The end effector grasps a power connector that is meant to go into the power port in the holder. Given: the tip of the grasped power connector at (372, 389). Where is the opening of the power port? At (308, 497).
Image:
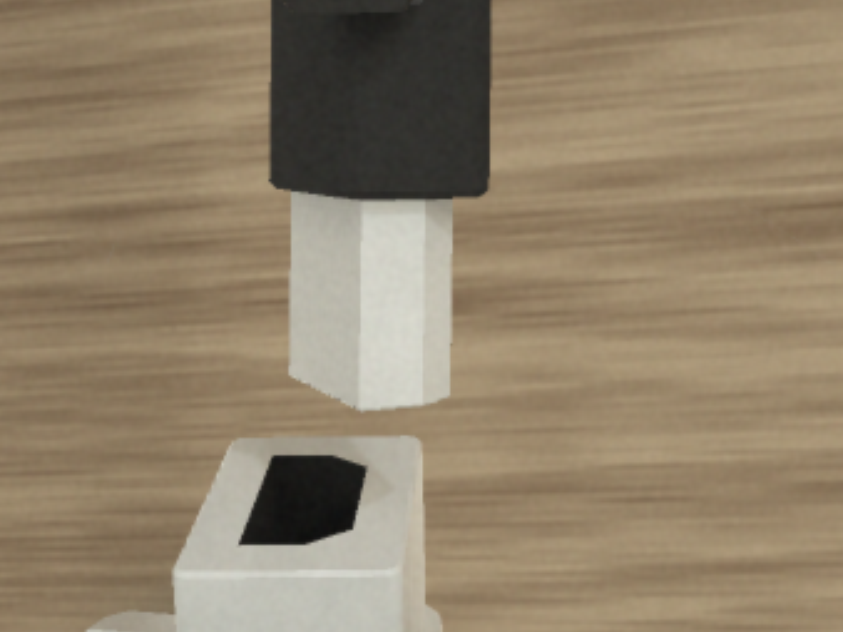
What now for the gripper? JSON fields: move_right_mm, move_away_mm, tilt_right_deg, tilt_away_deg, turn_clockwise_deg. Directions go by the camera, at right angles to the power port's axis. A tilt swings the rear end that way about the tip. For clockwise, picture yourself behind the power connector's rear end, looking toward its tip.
{"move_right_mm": -5.9, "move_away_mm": 4.7, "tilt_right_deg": -3, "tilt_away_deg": -11, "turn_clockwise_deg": 27}

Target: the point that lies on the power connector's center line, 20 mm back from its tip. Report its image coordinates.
(375, 156)

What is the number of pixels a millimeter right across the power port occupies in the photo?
11.2

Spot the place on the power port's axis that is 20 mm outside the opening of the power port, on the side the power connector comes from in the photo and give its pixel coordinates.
(299, 284)

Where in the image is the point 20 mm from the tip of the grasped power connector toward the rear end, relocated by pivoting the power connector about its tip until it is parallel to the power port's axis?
(364, 162)

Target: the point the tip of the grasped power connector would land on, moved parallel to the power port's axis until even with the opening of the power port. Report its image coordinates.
(376, 516)
